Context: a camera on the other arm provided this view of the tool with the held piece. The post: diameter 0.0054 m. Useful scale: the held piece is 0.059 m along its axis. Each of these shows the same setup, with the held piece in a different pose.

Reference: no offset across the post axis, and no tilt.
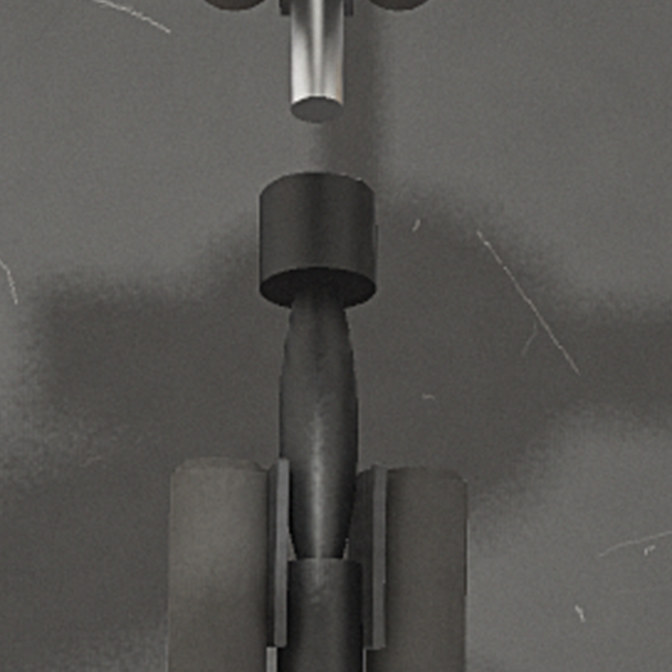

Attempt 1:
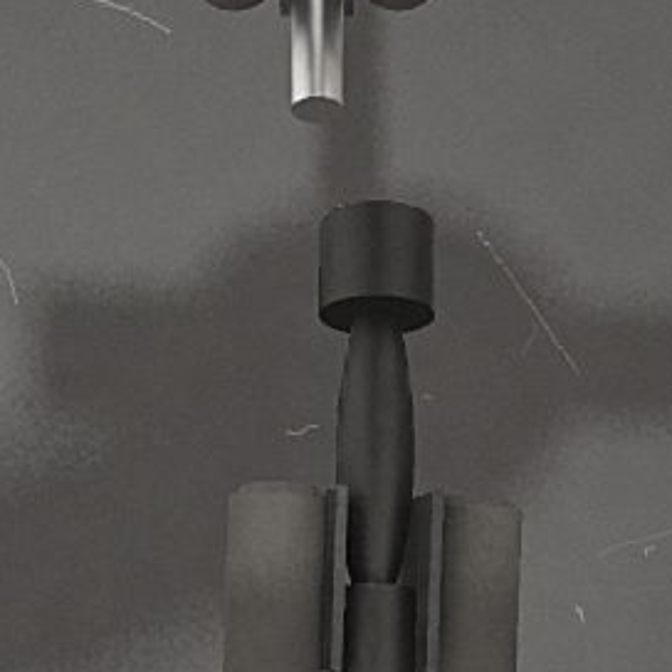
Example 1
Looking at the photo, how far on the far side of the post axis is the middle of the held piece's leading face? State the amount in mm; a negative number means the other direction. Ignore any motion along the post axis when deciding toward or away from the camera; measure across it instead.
1.5
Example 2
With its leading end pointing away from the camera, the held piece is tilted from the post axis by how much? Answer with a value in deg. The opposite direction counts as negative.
0
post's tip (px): [317, 109]
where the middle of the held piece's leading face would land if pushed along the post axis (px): [376, 116]
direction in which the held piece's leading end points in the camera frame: [0.01, -1.00, 0.09]
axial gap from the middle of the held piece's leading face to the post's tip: 11.4 mm

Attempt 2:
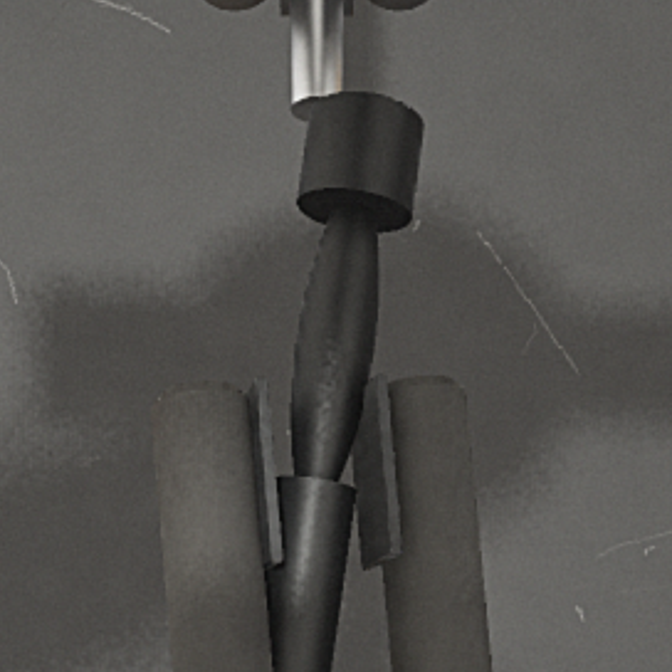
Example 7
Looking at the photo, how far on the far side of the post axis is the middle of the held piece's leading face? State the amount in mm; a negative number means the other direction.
-0.4
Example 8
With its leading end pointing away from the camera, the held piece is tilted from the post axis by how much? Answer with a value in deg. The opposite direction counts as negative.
-4
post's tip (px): [317, 109]
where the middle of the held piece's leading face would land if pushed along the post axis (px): [367, 107]
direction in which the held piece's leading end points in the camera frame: [0.14, -0.99, 0.02]
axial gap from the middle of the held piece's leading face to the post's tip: 1.1 mm

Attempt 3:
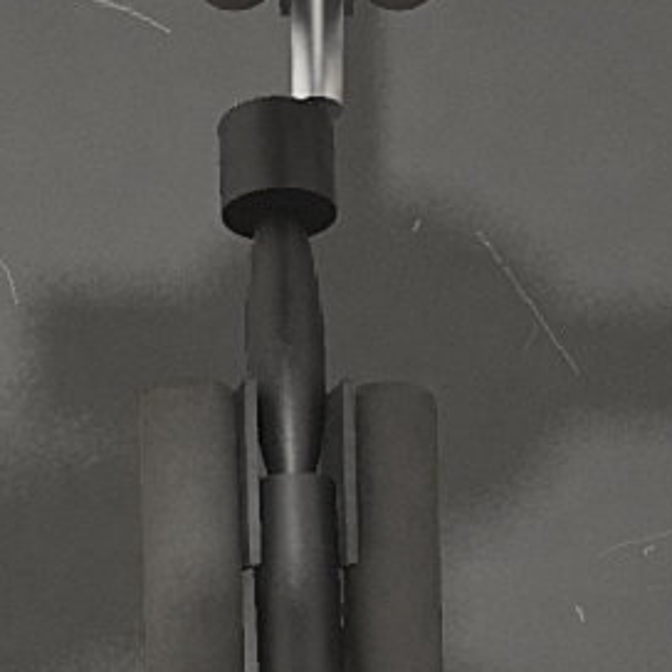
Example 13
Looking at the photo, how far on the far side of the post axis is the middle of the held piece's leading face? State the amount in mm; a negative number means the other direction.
0.9
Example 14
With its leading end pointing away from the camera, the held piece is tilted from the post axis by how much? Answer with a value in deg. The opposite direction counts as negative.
2
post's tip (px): [317, 109]
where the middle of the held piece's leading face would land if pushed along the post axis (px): [275, 113]
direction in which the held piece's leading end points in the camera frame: [-0.05, -0.99, 0.13]
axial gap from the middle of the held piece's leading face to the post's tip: 1.3 mm

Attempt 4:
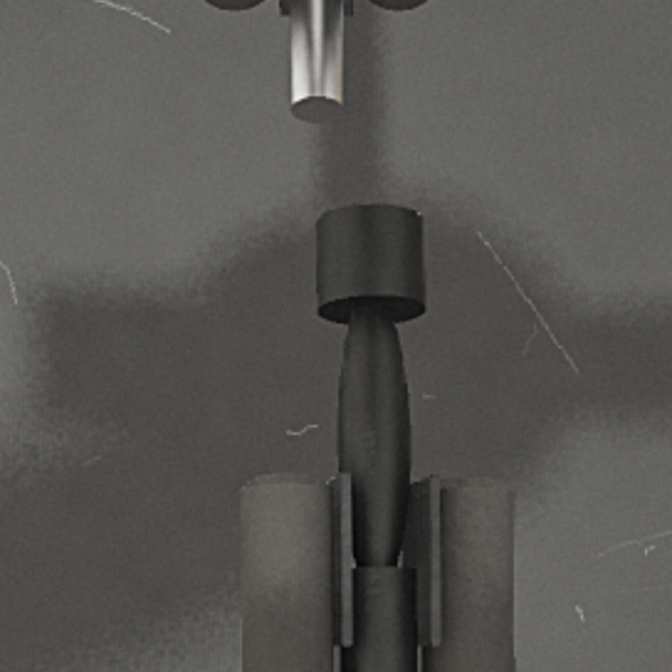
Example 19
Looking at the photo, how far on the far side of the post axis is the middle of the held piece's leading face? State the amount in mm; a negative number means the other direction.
9.0
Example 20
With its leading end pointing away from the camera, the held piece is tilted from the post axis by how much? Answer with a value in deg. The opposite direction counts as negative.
-4
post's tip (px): [317, 109]
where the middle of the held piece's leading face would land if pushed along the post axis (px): [369, 151]
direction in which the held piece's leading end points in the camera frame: [-0.02, -1.00, 0.01]
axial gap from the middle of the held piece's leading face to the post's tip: 7.8 mm

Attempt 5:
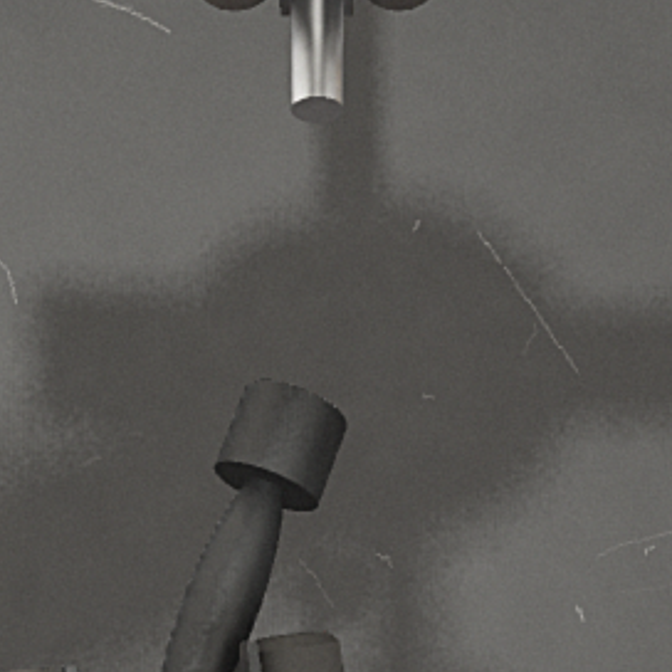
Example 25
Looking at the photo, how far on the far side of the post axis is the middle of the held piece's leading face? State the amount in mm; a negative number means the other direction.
10.4
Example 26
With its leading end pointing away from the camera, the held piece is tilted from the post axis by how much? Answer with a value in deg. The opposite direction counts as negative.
6
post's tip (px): [317, 109]
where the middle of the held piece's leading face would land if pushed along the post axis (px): [296, 158]
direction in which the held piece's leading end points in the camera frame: [0.33, -0.92, 0.19]
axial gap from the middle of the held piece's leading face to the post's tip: 27.7 mm
